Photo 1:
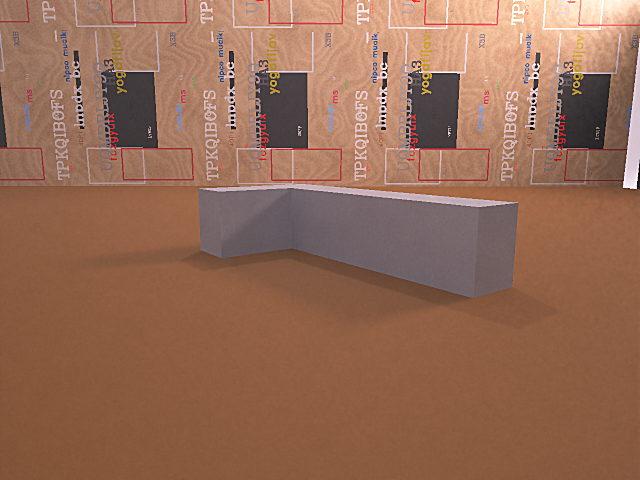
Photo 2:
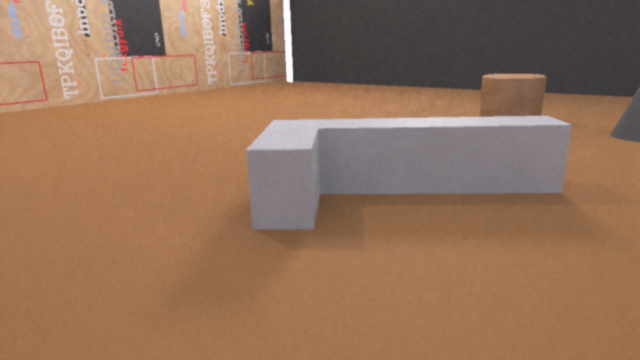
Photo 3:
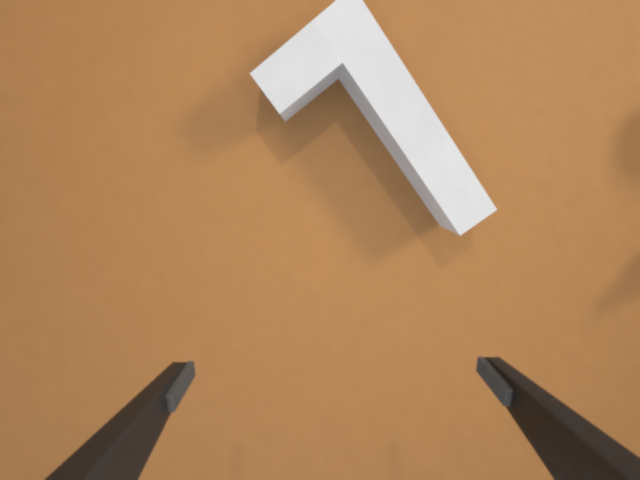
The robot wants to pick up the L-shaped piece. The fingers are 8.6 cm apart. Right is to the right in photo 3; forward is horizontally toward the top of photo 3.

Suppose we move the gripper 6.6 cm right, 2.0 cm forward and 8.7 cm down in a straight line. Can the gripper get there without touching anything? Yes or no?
Yes
